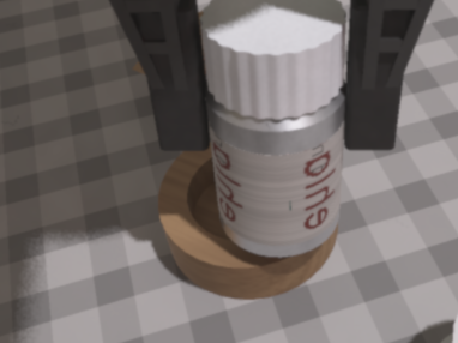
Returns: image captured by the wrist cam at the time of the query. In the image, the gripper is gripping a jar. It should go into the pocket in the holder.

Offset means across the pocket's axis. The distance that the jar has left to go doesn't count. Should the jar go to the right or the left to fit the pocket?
It should go to the left.
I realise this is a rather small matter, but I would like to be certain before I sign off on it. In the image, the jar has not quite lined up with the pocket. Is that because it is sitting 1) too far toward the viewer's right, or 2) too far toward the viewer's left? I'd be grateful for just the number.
1
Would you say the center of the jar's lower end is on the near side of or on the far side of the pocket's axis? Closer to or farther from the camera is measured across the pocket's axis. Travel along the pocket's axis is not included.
Near side
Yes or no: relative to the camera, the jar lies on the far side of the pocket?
No
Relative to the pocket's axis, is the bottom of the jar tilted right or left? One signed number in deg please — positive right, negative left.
-3
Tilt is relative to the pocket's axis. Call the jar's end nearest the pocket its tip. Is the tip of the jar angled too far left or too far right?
Too far left
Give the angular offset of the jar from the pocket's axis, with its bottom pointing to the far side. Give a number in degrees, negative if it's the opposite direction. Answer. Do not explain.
-6
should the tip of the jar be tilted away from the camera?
yes
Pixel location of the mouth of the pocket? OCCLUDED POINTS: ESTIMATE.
(247, 190)
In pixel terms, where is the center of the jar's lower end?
(279, 217)
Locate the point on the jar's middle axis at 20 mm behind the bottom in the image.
(277, 144)
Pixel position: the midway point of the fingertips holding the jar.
(277, 139)
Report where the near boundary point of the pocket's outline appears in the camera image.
(253, 240)
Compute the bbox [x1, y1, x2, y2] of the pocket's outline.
[187, 145, 308, 241]
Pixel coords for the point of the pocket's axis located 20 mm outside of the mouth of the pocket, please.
(237, 127)
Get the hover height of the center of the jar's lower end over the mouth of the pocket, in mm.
1
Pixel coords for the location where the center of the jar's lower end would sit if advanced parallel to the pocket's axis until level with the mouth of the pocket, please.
(280, 221)
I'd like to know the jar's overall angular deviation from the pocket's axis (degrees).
7
